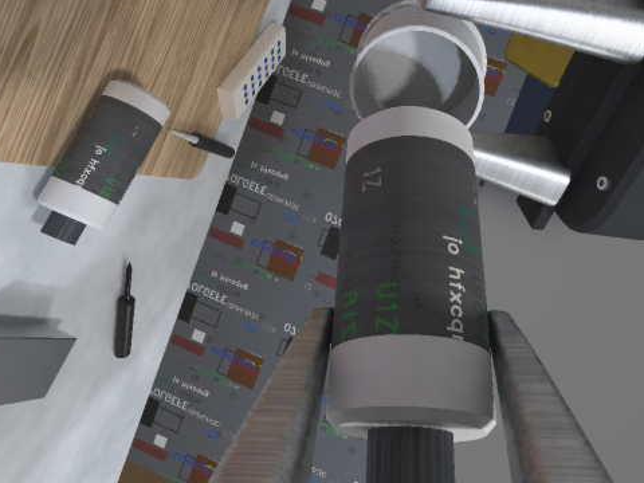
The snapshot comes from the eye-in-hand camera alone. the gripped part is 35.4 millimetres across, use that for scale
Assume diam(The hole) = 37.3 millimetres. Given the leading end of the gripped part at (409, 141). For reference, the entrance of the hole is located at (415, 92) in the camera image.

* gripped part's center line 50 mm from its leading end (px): (409, 313)
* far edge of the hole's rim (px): (406, 145)
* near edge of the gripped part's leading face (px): (419, 106)
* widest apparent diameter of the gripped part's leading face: 110 px
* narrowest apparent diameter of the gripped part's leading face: 65 px
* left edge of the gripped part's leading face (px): (354, 138)
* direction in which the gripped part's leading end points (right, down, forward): [0.04, -0.83, 0.56]
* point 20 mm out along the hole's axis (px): (409, 123)
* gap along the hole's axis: 12 mm
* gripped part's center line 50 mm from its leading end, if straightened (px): (389, 259)
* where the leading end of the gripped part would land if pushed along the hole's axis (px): (412, 122)
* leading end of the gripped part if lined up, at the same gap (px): (412, 109)
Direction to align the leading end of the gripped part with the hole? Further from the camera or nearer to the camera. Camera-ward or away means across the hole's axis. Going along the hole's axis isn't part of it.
nearer
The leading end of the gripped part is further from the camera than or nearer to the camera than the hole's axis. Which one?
further
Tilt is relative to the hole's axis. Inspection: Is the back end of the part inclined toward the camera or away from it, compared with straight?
The back end is inclined 23° away from the camera.
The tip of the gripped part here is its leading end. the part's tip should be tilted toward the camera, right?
no
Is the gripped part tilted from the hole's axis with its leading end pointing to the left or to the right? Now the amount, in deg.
left, 8 degrees
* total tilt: 25 degrees
